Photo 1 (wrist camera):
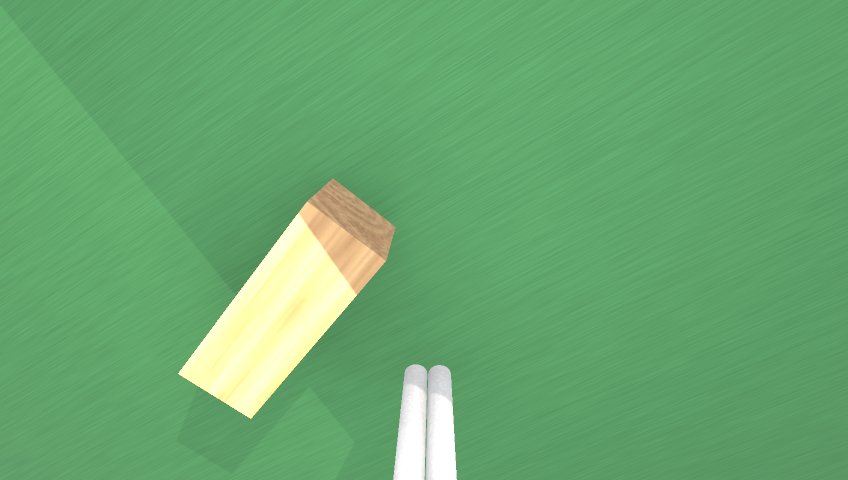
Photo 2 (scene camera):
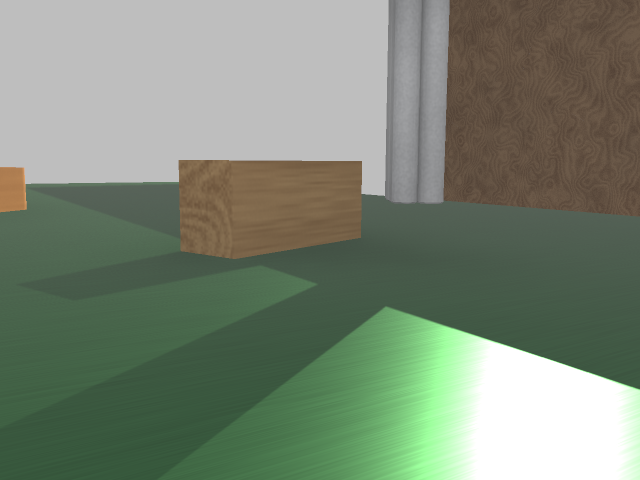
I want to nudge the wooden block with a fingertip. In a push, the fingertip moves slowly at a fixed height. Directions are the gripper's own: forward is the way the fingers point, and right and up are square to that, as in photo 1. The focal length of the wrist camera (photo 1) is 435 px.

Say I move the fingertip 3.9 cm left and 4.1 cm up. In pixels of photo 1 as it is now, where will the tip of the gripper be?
[278, 258]

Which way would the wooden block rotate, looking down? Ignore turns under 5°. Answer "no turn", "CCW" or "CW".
CCW

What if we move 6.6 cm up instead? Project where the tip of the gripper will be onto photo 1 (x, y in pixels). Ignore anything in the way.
[433, 166]
